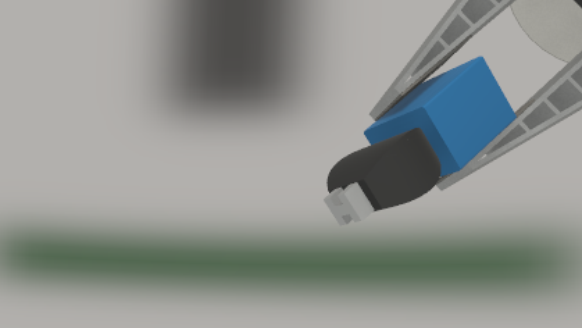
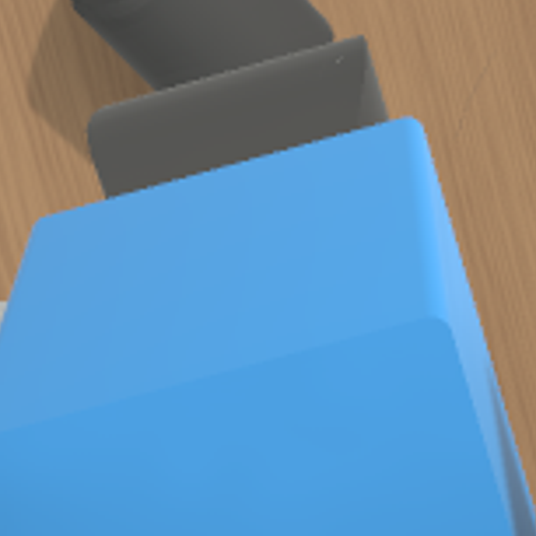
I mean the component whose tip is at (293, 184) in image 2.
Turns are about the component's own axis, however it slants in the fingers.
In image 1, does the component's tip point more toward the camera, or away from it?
toward
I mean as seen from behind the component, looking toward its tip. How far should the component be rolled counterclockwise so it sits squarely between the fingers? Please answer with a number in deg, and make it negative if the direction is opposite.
-16
